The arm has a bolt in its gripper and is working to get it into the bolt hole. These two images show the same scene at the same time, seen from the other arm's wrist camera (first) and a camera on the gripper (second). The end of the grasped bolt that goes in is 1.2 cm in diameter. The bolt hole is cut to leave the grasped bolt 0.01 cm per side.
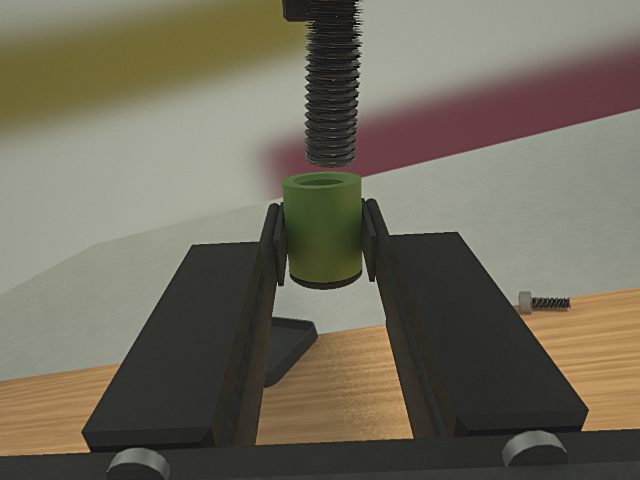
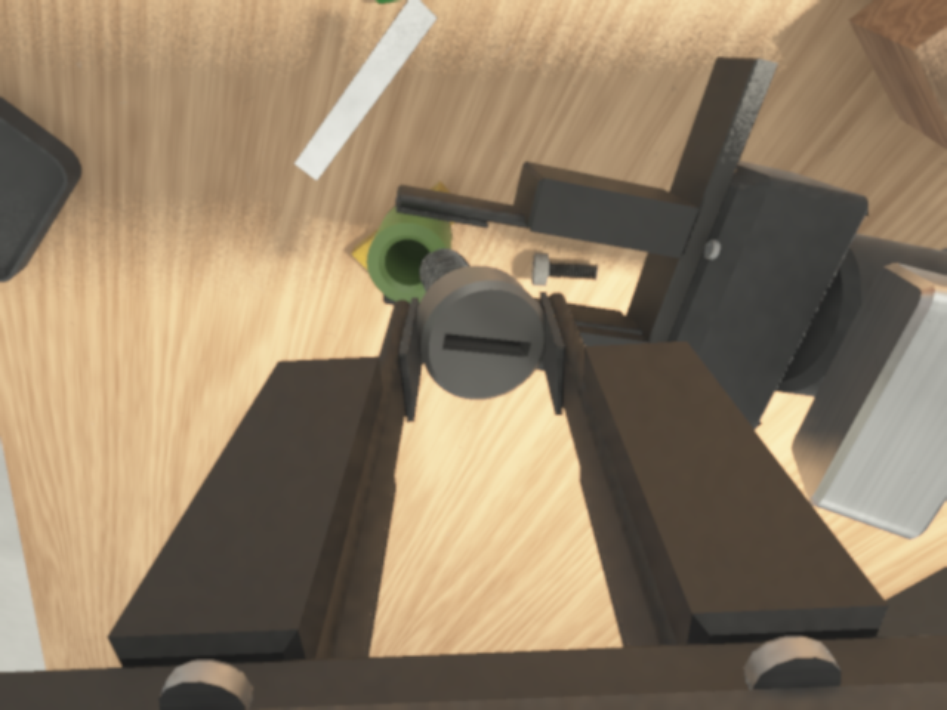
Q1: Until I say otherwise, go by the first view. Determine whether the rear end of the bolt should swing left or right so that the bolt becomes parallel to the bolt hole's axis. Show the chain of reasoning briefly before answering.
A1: Leading end at [329, 159]
30 mm back along its center line: [334, 10]
If it were straight, that would be at [323, 13]
The difference has a component of 10.7 px right
At about 4.99 px/mm, that's 10.7 / 4.99 = 2.1 mm
Its rear end leans asin(2.1 / 30) = 4° that way, so its leading end points left
Answer: left
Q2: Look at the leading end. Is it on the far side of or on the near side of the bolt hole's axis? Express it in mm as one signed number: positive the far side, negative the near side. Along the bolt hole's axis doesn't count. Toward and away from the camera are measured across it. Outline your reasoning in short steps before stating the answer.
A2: The first view: leading end at [329, 159], bolt hole at [321, 179]
The second view: leading end at [444, 271], bolt hole at [408, 264]
Let g be the gap along the axis, d the offset away from the first view's camera, and s the offset to the right in the first view
s ≈ 2.2 mm
In the first view it looks 4.5 mm out along the axis: 0.98 g + 0.2 d = 4.5
In the second view it looks 8.5 mm across the axis (right is positive): -1.0 d - 0.1 s = 8.5
Solving: g = 6.4 mm, d = -8.7 mm
Answer: -8.7
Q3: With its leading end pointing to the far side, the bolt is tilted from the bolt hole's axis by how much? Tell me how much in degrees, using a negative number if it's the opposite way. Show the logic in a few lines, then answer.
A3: If it were straight, the bolt would be seen about 81° from end-on
It's seen about 70° from end-on
Its rear end leans 81 - 70 = 11° to the near side, so its leading end points to the far side
Answer: 11
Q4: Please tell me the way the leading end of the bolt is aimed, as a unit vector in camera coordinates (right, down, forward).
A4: [-0.02, 0.85, 0.52]
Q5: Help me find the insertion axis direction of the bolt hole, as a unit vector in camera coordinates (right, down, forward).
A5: [0.05, 0.94, 0.35]
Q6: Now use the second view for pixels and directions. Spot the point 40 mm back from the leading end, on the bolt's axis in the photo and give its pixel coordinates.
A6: [482, 337]
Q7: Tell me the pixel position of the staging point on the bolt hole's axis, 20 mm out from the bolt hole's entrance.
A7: [400, 293]
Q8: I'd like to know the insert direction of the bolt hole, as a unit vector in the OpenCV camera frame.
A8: [-0.01, -0.45, 0.89]
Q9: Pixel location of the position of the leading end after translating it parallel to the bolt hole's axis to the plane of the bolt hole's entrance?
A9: [444, 263]
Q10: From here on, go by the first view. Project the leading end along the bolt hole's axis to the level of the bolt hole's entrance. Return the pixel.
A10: [330, 186]
